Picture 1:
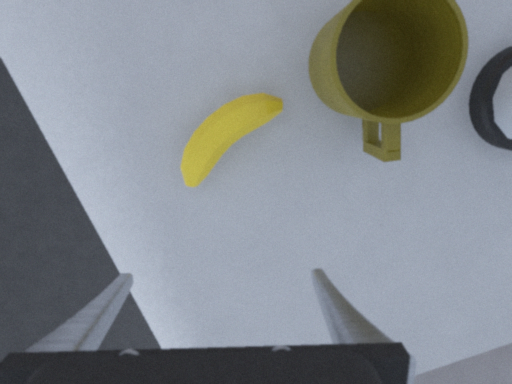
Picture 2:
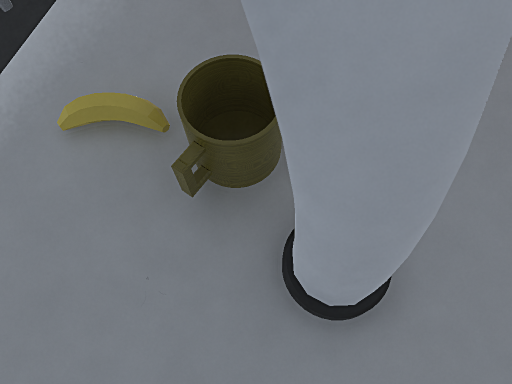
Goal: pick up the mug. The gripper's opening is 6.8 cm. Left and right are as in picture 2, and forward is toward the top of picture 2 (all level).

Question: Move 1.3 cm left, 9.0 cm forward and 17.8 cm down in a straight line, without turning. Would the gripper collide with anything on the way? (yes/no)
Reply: no
